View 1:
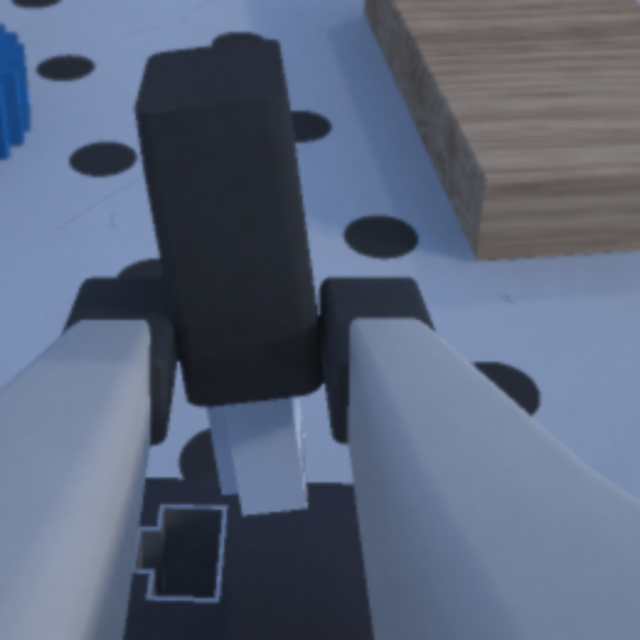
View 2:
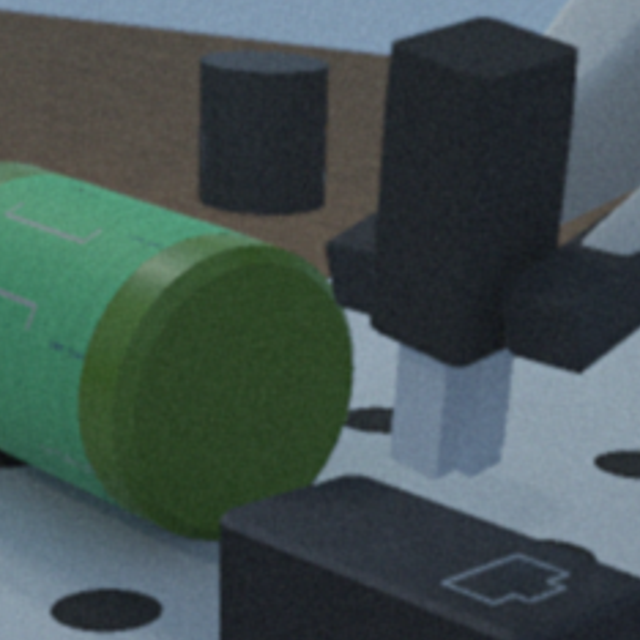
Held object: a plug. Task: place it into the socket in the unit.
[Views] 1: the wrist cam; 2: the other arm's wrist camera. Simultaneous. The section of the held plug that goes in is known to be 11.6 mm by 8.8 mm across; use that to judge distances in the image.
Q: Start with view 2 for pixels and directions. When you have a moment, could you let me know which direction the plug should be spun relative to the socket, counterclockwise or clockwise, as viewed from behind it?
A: Clockwise
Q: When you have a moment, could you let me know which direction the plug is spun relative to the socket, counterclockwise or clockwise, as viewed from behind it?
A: Counterclockwise
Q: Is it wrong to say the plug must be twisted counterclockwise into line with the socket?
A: Yes
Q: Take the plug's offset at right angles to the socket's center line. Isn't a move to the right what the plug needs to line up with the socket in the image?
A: Yes
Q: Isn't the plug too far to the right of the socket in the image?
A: No
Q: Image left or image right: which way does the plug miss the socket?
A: Image left
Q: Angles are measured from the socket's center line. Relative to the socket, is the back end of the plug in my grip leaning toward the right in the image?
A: Yes
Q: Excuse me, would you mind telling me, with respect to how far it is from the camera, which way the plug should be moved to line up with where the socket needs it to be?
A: Nearer the camera
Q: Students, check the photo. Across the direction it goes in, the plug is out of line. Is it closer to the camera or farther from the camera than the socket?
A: Farther
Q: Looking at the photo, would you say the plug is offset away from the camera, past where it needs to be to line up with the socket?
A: Yes
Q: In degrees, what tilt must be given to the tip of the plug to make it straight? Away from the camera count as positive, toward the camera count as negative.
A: -10°
